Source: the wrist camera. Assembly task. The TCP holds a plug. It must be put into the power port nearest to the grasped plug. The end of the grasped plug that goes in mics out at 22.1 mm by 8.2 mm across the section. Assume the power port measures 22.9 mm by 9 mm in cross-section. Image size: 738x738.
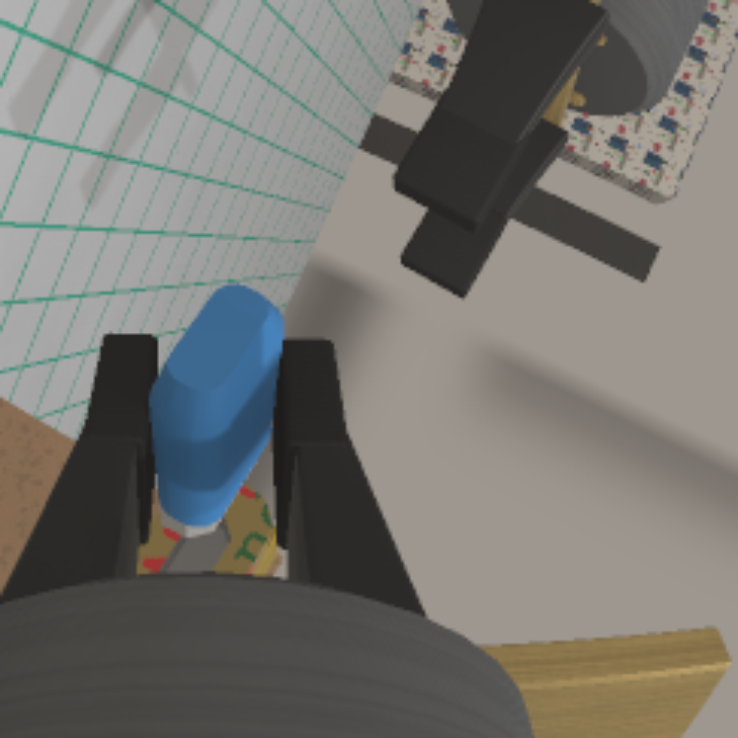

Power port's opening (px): x=191, y=561
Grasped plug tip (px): x=215, y=484
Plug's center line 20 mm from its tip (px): x=216, y=428
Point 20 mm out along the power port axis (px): x=191, y=530
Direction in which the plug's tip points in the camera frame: [-0.03, 0.61, 0.79]
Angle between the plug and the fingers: 69°
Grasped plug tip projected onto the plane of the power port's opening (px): x=212, y=533
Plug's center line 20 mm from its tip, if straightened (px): x=217, y=438
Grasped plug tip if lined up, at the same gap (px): x=191, y=516
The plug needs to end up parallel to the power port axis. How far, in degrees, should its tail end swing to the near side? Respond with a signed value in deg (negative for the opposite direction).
+4
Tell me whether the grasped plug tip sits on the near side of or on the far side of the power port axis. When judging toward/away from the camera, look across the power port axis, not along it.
Far side
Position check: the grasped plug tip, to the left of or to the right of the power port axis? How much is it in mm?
Right, 3.9 mm
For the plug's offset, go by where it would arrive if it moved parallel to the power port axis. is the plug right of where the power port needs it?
yes
